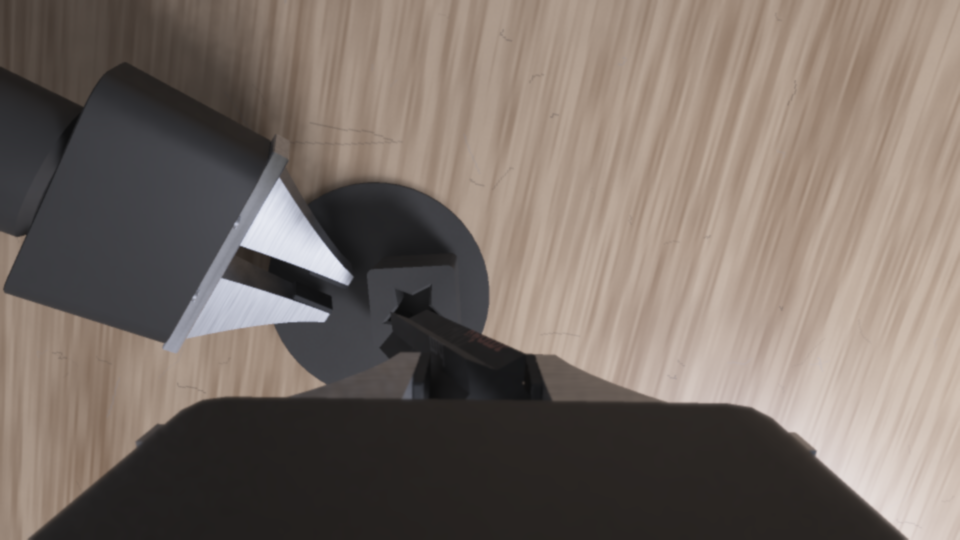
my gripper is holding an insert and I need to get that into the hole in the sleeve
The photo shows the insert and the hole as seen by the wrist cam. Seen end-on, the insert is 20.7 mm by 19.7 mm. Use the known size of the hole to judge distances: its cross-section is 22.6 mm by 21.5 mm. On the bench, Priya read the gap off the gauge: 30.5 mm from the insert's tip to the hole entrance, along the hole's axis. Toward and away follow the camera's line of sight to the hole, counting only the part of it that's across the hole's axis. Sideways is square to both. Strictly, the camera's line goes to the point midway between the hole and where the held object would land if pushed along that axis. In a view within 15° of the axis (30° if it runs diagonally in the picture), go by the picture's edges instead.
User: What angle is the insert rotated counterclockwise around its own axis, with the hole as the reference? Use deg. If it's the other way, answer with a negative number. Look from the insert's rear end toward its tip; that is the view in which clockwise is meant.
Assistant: -4
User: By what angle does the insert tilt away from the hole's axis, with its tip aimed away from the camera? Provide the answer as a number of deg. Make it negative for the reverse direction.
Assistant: 16
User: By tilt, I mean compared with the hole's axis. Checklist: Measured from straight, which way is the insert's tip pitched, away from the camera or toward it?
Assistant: The tip is pitched 16° away from the camera.
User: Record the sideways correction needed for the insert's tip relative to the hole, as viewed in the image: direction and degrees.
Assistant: Right, 14°
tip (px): (409, 335)
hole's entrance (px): (413, 311)
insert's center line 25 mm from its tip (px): (426, 348)
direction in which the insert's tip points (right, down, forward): [-0.34, -0.04, 0.94]
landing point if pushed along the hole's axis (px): (419, 311)
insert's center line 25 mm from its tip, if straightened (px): (398, 362)
